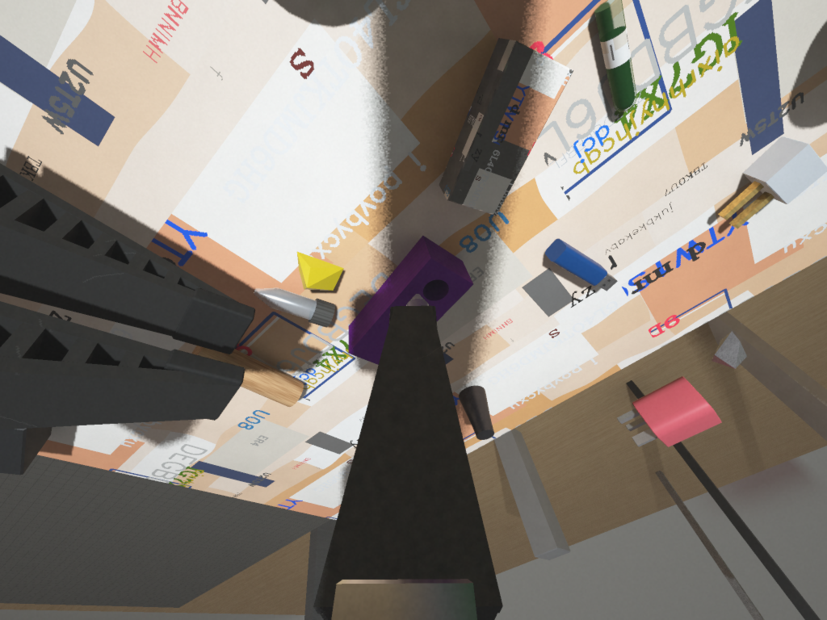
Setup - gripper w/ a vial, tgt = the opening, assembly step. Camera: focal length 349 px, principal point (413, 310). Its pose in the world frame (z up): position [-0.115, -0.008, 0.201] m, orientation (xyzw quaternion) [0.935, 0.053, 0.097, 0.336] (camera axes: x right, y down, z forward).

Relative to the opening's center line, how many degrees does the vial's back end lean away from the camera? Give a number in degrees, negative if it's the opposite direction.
-5

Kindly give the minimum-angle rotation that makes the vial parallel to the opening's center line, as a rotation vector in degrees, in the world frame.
[2, 9, 0]

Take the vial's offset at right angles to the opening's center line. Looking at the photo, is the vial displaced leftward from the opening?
Yes

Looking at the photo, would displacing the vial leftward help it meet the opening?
No

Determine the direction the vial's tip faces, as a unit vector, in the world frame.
[0.15, -0.03, -0.99]

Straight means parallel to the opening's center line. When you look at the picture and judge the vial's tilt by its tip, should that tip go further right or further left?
The tip should go further left.

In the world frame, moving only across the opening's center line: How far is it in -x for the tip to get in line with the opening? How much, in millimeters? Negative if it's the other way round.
-9
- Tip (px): (417, 296)
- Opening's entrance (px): (435, 290)
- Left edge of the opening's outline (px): (423, 294)
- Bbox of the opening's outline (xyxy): [422, 279, 448, 300]
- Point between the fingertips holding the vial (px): (413, 328)
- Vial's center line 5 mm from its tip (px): (417, 302)
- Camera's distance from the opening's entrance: 16.9 cm
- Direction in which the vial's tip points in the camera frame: [0.00, -0.61, 0.80]
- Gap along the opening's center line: 2 mm
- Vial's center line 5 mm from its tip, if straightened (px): (419, 302)
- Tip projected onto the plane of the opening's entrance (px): (416, 293)
